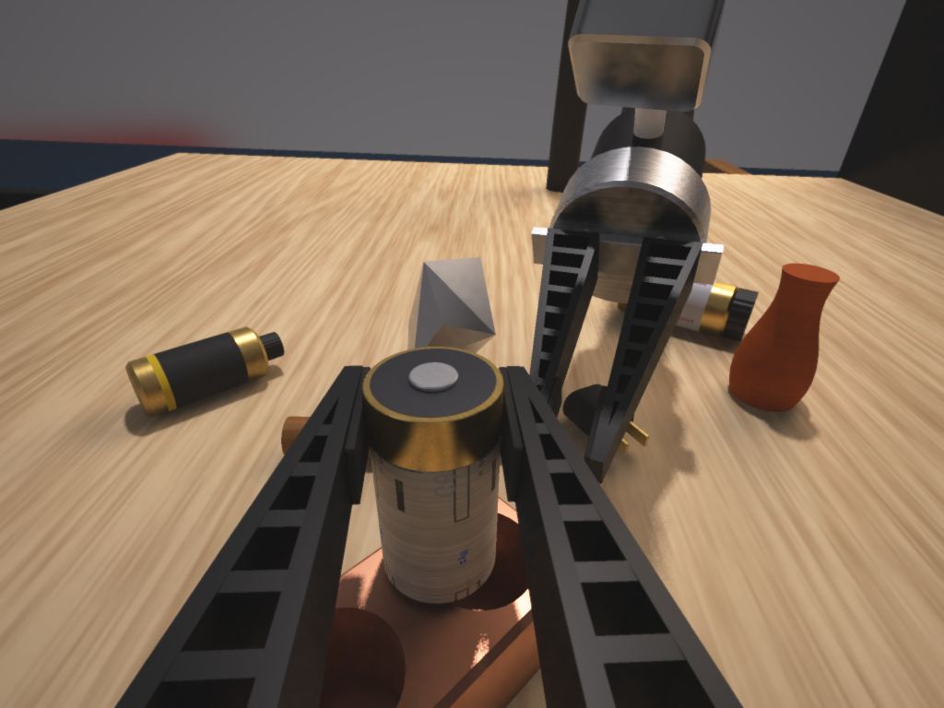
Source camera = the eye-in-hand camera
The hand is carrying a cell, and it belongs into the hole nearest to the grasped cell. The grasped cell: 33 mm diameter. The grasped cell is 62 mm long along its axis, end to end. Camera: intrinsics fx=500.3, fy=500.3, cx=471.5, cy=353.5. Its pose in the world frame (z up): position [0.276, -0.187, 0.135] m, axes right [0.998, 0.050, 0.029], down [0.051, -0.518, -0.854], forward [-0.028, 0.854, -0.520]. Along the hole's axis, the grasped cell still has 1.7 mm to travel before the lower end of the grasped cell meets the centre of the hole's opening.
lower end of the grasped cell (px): (439, 552)
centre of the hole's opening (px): (478, 555)
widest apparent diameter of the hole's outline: 117 px
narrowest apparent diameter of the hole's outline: 101 px
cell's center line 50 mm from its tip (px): (434, 416)
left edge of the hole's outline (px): (420, 554)
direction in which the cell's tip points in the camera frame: [-0.01, 0.87, 0.49]
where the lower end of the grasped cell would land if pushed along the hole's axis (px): (439, 556)

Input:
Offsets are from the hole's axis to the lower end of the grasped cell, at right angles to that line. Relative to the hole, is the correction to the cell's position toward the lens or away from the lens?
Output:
Away from the lens

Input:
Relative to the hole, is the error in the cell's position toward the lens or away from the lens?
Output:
Toward the lens

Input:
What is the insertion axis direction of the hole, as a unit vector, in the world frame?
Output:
[0.00, 0.00, -1.00]

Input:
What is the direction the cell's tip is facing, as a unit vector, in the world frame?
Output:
[0.02, -0.03, -1.00]

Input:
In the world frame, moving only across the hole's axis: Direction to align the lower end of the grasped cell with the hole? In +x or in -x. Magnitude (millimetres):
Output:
+x, 11.6 mm

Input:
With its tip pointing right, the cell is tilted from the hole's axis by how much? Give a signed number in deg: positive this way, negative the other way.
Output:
1

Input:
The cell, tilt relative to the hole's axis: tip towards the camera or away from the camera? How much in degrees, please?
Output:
towards, 2 degrees

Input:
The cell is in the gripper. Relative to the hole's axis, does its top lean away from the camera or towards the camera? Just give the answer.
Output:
away

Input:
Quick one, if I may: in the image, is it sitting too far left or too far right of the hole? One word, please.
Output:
left

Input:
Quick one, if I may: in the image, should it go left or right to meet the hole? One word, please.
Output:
right
